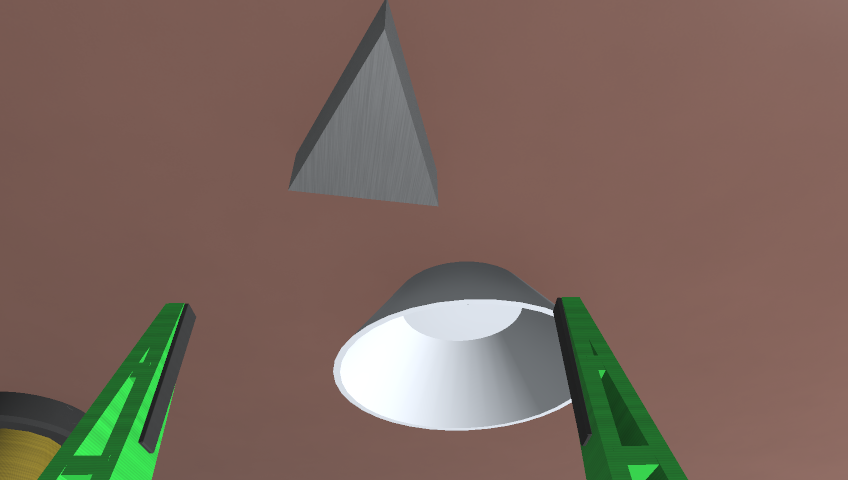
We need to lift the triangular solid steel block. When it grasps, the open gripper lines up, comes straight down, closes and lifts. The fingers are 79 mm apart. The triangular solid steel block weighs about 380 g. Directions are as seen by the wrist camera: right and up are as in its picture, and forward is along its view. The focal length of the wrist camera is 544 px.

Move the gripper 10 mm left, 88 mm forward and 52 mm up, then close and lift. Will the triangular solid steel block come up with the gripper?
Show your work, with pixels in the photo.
Open fingertips: [264, 142] and [472, 140]
Their height above the table: 15 mm
Way in: clear.
The fingers overlap it by 7 mm from their tips.
Width at the pads: 43 mm
Once gripped, the pads press on it about 25° from head-on.
Weight: about 380 g
Center of mass: [371, 133], 2 mm horizontally from the middle of where it's gripped
The pads can hold that.
Answer: Yes.

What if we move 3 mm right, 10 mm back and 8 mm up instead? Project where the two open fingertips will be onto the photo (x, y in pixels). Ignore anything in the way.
[186, 278] and [582, 272]

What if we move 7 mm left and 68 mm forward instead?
[257, 284] and [487, 280]

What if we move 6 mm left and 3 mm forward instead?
[170, 306] and [523, 300]

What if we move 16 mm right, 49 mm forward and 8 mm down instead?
[312, 315] and [568, 311]
